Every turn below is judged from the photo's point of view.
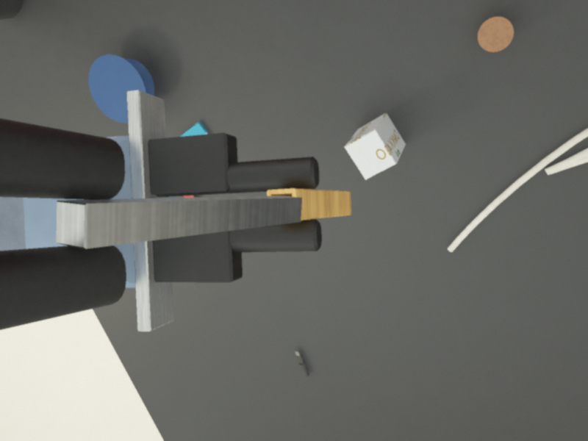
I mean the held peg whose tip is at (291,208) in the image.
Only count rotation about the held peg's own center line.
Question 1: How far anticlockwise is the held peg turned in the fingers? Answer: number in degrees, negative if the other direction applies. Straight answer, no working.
-6
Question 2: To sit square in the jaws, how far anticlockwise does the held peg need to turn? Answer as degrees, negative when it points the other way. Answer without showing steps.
+6
